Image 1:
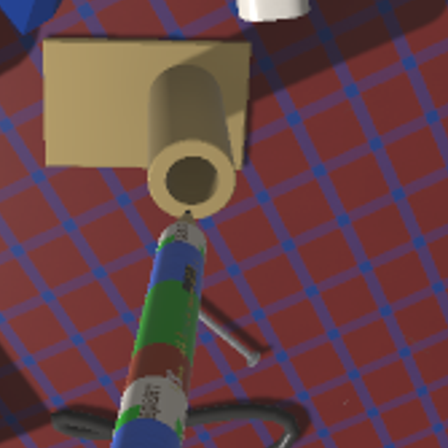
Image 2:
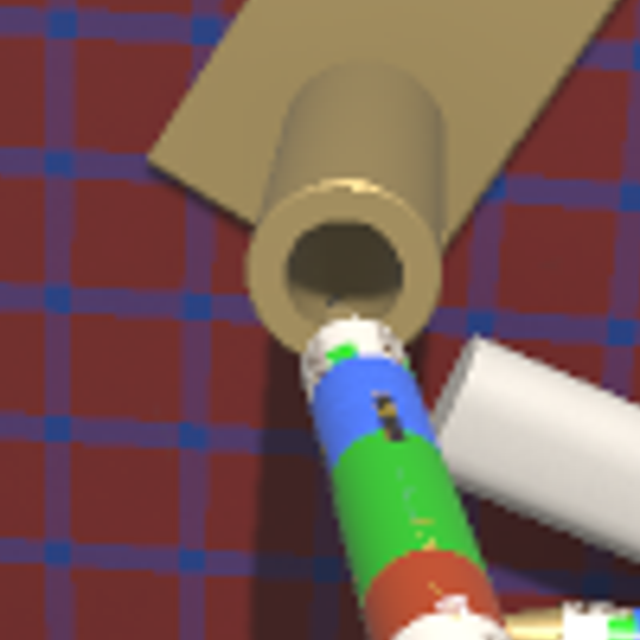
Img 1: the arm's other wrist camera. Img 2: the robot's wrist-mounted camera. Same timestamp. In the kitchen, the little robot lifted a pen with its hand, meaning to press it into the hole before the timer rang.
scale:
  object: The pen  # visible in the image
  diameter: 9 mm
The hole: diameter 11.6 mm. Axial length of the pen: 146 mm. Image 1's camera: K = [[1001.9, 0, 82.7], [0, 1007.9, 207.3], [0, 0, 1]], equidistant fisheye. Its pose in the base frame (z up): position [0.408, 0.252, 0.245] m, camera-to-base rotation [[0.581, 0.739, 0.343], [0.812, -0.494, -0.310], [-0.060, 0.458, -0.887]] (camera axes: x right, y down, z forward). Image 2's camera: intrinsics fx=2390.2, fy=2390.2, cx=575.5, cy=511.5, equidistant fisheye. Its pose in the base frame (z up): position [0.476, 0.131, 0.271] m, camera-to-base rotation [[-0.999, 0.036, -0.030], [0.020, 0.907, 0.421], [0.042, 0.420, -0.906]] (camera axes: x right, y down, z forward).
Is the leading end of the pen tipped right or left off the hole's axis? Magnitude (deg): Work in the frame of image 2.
Left, 8°
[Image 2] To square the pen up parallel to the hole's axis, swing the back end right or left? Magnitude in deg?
Left, 8°
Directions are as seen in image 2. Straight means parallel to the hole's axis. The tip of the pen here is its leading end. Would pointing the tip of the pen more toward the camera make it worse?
No
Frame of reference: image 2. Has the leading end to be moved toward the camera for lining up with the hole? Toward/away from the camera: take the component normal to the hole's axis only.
No
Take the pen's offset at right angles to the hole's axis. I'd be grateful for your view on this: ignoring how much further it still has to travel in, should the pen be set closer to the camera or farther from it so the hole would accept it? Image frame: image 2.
farther
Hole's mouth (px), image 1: (192, 180)
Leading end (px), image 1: (188, 211)
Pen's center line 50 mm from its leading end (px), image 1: (169, 322)
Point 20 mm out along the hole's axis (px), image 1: (196, 225)
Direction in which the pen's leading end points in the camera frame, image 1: [0.16, -0.35, 0.92]
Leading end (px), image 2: (333, 302)
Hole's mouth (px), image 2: (343, 276)
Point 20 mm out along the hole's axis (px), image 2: (332, 349)
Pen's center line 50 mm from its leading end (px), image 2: (400, 519)
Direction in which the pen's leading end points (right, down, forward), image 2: [-0.19, -0.40, 0.90]
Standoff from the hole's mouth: 12.1 mm
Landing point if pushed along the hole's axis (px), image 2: (340, 259)
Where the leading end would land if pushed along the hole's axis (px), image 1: (186, 185)
